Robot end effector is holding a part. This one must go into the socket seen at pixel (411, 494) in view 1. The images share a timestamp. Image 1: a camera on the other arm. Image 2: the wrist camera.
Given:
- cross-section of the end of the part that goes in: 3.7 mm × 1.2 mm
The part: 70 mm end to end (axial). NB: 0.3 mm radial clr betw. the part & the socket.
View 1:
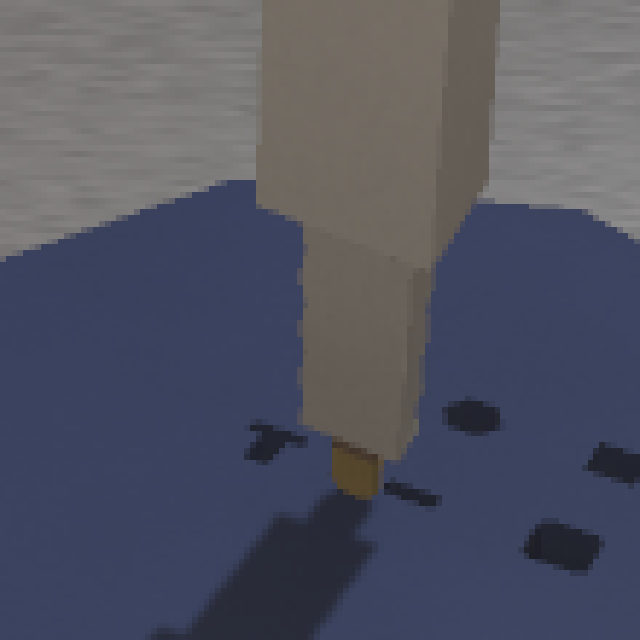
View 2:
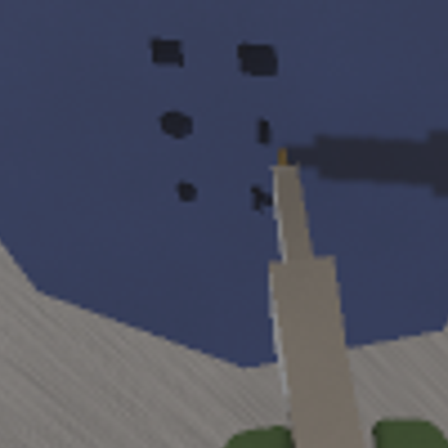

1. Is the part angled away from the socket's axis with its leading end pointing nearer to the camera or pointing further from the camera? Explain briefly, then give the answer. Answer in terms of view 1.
If it were straight, the part would be seen about 54° from end-on
It's seen about 36° from end-on
Its rear end leans 54 - 36 = 18° nearer to the camera, so its leading end points further from the camera
=> further
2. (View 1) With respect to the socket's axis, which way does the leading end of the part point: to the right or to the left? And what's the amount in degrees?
right, 2°
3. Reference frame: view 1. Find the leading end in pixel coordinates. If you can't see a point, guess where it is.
[354, 490]
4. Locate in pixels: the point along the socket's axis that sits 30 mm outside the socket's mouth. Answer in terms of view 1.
[471, 77]
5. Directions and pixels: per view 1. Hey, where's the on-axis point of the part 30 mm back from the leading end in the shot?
[372, 164]
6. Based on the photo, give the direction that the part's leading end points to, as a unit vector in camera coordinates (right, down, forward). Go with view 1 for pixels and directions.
[0.03, 0.46, 0.89]
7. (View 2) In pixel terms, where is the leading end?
[281, 156]
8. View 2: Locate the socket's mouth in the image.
[263, 132]
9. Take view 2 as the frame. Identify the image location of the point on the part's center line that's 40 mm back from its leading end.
[314, 370]
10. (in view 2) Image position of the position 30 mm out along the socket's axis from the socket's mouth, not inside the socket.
[205, 300]
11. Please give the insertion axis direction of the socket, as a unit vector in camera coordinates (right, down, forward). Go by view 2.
[0.10, -0.63, 0.77]
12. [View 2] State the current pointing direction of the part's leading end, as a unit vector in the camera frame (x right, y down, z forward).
[-0.20, -0.56, 0.80]
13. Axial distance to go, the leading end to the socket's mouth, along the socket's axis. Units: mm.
0.3 mm
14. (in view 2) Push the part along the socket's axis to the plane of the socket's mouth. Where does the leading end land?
[281, 155]
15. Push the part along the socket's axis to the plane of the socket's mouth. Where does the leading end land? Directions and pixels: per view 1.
[354, 494]
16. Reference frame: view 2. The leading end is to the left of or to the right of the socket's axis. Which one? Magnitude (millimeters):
right, 3.1 mm
